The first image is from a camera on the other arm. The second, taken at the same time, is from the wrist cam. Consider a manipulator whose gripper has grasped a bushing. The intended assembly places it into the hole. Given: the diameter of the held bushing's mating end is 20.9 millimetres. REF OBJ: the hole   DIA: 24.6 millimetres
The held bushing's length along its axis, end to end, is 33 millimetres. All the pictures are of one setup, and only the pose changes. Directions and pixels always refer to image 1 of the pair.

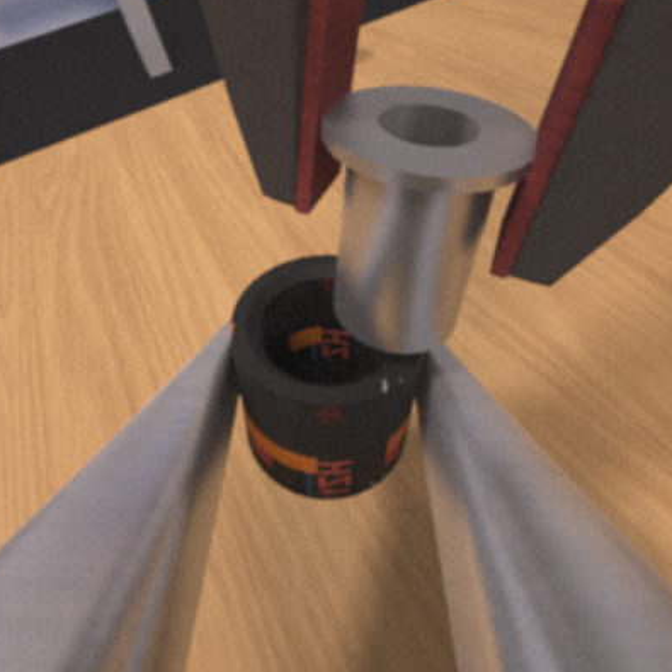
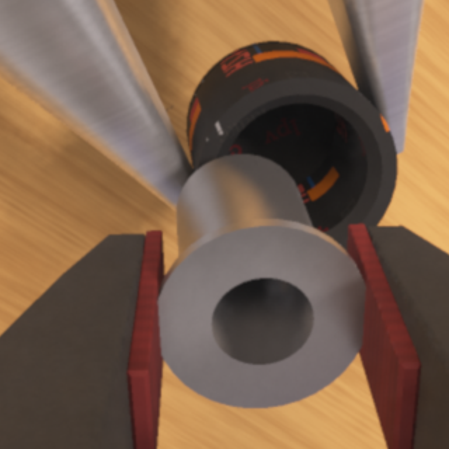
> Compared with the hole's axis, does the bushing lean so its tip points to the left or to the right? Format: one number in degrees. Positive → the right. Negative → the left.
-2

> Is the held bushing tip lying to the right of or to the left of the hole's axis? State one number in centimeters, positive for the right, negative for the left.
1.1

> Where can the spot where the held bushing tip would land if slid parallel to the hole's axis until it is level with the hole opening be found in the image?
[393, 318]

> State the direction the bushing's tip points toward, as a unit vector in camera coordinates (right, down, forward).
[-0.05, 0.80, 0.59]

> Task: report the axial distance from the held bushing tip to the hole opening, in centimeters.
0.3 cm

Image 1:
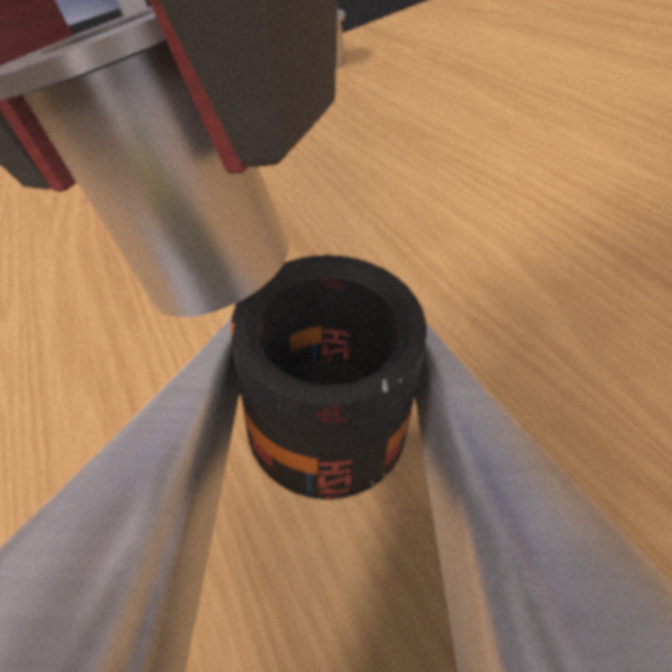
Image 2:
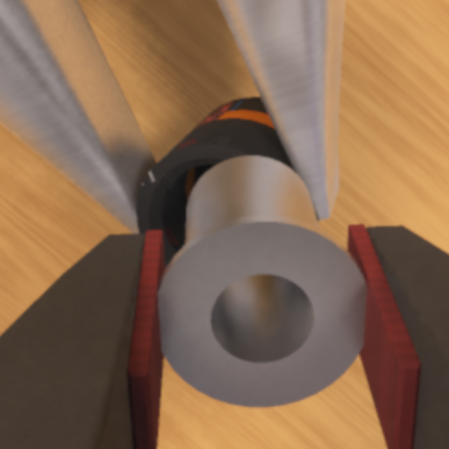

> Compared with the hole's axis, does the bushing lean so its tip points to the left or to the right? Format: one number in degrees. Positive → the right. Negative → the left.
17

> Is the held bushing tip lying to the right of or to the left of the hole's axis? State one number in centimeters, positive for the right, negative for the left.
-1.6

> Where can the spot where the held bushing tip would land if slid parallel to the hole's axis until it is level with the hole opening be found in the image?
[233, 348]

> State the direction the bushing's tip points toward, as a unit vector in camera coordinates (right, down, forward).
[0.30, 0.81, 0.50]

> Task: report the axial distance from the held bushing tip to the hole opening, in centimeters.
1.8 cm

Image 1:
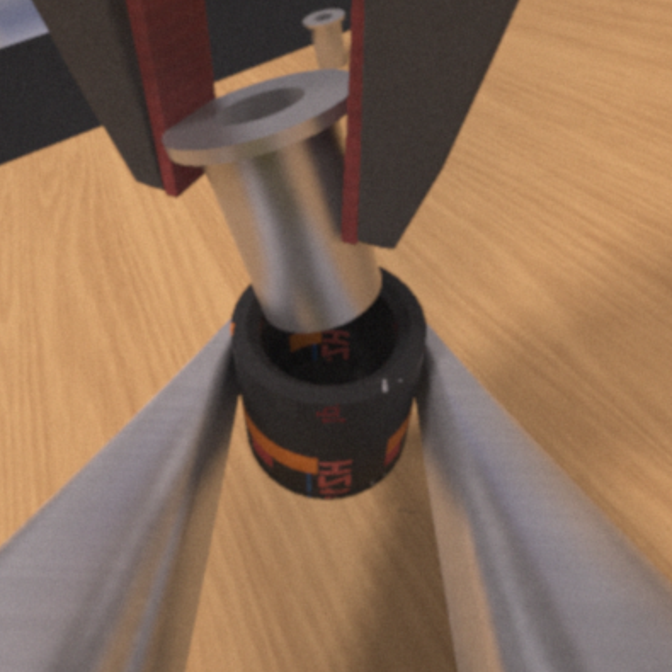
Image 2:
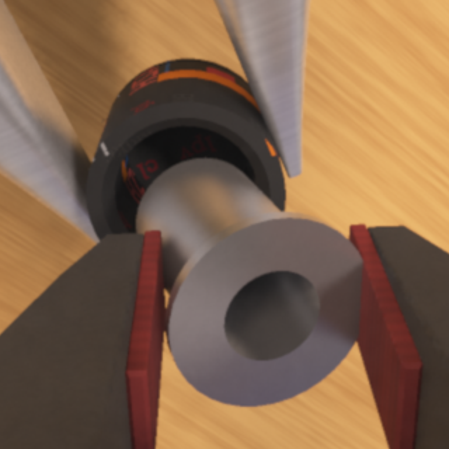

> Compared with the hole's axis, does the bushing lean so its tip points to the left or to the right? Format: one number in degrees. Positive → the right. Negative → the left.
16

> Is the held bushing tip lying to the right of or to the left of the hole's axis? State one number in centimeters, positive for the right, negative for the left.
-0.1

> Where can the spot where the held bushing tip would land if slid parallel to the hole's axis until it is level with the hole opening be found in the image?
[321, 309]

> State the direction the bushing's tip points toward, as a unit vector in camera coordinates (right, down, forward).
[0.27, 0.83, 0.50]

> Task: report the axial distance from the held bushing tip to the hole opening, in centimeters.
0.5 cm

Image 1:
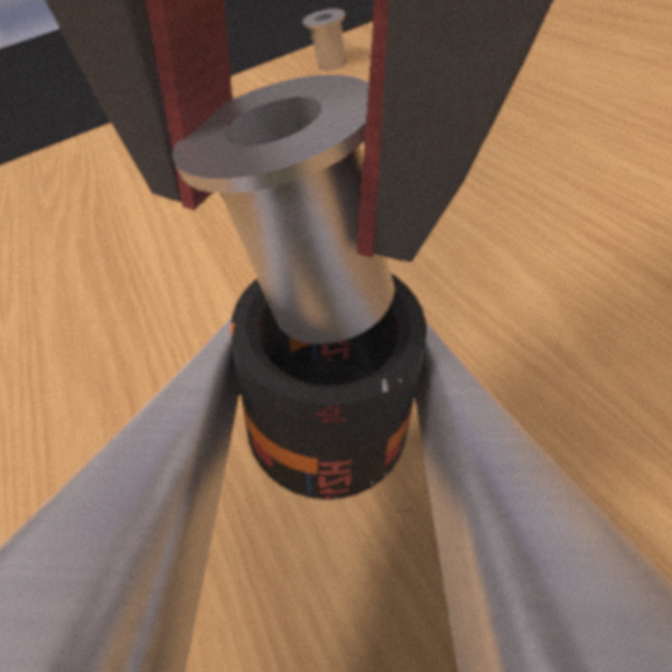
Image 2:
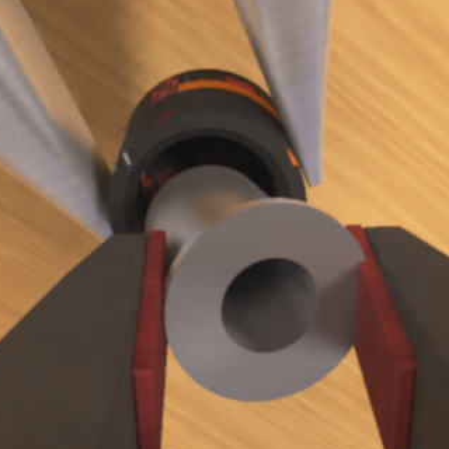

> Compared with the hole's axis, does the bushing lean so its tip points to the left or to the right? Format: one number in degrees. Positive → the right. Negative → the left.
15

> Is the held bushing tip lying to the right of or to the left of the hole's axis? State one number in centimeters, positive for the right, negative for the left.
0.1

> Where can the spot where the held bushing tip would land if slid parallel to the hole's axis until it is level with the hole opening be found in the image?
[332, 312]

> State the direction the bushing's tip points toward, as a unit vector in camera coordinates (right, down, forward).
[0.26, 0.77, 0.58]

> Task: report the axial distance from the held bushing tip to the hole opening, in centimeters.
0.4 cm

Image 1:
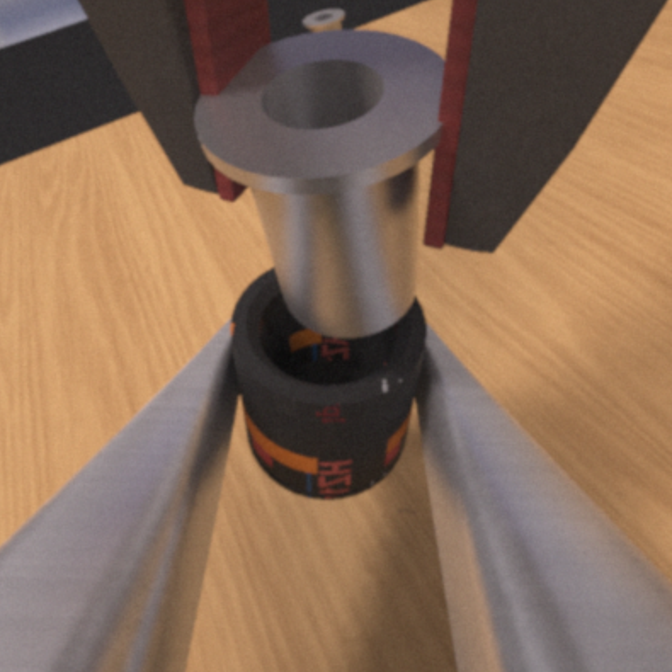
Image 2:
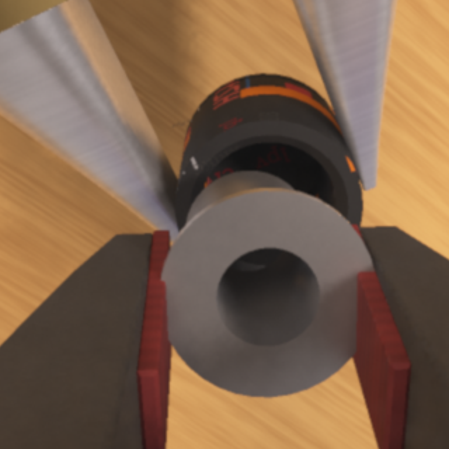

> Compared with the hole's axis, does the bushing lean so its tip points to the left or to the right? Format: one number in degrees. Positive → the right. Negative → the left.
7

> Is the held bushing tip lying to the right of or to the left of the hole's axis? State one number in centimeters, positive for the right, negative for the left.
0.3

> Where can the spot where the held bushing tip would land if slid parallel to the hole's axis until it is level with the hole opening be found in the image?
[346, 331]

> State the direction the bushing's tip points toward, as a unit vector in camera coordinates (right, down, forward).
[0.13, 0.67, 0.73]

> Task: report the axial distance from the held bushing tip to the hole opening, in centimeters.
1.2 cm
